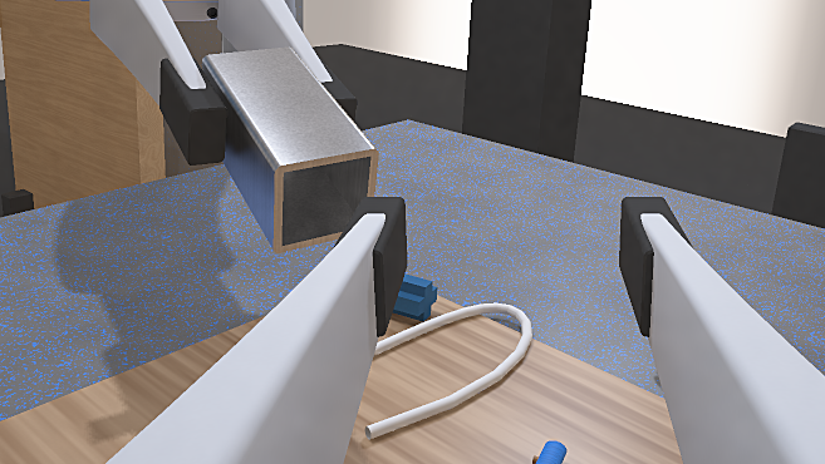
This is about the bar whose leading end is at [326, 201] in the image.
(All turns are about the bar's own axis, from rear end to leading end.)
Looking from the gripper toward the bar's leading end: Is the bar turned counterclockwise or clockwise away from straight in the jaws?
clockwise

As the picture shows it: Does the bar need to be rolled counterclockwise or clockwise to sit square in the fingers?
clockwise

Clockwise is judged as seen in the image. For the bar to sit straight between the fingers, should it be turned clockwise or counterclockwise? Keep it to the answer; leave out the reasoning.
clockwise
